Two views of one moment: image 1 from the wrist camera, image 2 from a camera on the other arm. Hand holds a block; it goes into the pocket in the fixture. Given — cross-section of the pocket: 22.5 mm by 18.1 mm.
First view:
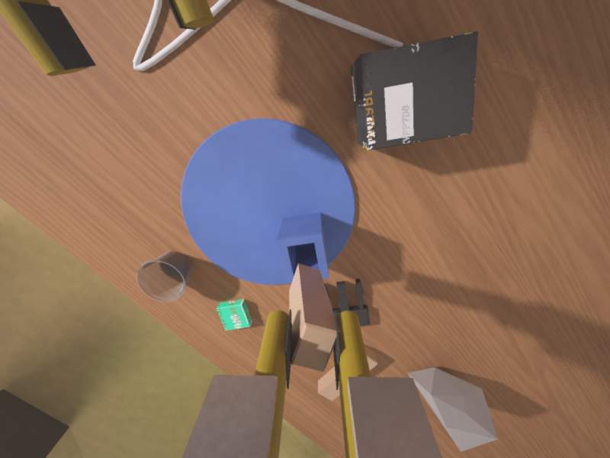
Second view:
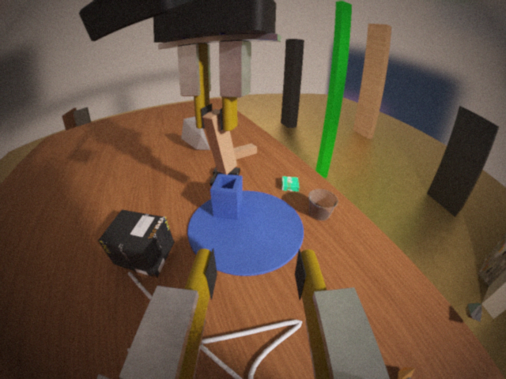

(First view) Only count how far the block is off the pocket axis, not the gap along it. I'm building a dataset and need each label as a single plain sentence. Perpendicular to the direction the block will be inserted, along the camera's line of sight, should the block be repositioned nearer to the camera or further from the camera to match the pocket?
It should be repositioned nearer to the camera.
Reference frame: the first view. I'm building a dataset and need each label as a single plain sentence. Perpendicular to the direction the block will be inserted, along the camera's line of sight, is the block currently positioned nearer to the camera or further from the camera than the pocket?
It is positioned further from the camera.
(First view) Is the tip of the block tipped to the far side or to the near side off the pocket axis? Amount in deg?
far side, 11 degrees
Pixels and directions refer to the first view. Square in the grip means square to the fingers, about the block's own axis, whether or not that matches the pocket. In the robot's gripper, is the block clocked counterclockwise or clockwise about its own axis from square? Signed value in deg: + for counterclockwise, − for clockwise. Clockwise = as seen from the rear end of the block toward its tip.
-18
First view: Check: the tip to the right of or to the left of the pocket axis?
right
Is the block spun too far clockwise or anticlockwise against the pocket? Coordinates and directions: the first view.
clockwise
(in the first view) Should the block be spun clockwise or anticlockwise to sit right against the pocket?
anticlockwise
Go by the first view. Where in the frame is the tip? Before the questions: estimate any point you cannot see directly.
(304, 279)
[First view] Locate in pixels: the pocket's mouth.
(303, 259)
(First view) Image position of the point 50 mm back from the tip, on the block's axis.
(310, 322)
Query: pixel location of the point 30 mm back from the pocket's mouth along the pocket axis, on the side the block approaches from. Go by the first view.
(301, 285)
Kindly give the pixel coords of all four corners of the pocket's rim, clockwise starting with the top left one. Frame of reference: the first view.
(286, 246), (314, 242), (319, 272), (293, 275)
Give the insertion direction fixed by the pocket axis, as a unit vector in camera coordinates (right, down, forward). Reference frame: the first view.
[0.02, -0.39, 0.92]
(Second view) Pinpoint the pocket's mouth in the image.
(226, 182)
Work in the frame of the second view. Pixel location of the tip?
(227, 168)
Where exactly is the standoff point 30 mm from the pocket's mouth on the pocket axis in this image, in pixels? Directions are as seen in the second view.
(225, 159)
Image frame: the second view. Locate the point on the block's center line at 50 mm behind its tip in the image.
(217, 130)
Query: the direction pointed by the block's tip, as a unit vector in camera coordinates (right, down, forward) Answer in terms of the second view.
[0.12, 0.71, 0.70]
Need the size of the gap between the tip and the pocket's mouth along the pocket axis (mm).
14.8 mm
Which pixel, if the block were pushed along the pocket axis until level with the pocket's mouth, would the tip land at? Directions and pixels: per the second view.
(227, 179)
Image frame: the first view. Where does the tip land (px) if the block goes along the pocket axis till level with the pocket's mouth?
(305, 267)
